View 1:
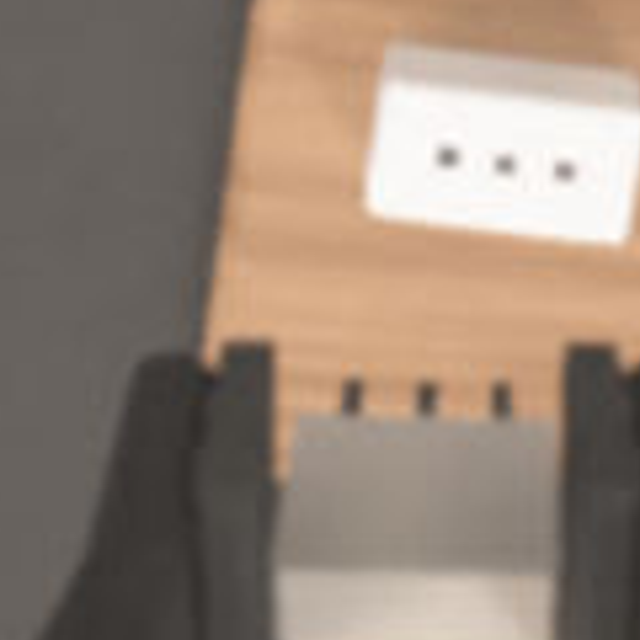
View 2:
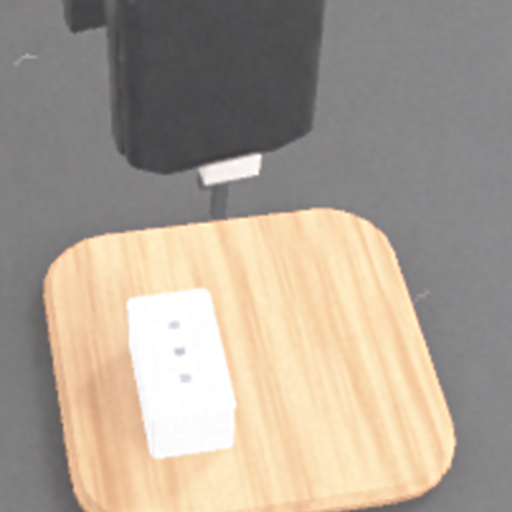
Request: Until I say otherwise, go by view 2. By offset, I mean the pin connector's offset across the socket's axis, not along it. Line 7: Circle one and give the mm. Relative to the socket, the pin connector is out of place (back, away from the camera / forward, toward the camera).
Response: Forward, toward the camera, 4.3 mm
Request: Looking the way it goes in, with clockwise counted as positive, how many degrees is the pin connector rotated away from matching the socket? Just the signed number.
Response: -8
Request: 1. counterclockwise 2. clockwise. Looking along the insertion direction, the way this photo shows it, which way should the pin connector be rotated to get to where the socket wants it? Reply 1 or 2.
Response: 2
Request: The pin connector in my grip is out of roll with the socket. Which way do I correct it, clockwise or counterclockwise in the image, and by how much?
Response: Clockwise, by 8°.
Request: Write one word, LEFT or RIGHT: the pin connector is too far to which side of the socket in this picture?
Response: RIGHT
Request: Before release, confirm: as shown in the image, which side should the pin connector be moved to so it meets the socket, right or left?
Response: Left
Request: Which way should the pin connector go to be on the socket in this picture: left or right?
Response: left
